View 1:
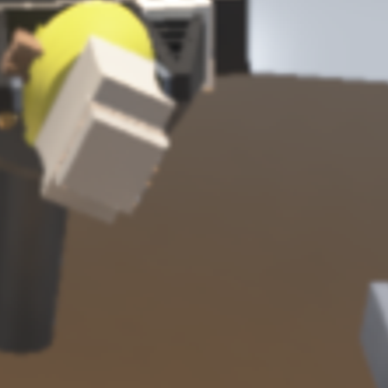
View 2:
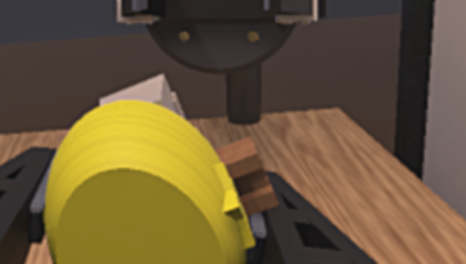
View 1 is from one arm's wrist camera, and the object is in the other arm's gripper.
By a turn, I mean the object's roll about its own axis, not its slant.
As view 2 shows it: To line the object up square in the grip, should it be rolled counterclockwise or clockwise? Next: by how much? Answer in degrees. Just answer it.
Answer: 28 degrees clockwise
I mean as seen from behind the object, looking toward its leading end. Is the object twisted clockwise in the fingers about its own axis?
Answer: no
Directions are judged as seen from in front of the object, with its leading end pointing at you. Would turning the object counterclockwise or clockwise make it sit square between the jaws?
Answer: counterclockwise
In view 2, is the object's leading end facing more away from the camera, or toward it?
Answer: away
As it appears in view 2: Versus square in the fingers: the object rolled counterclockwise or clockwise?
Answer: counterclockwise
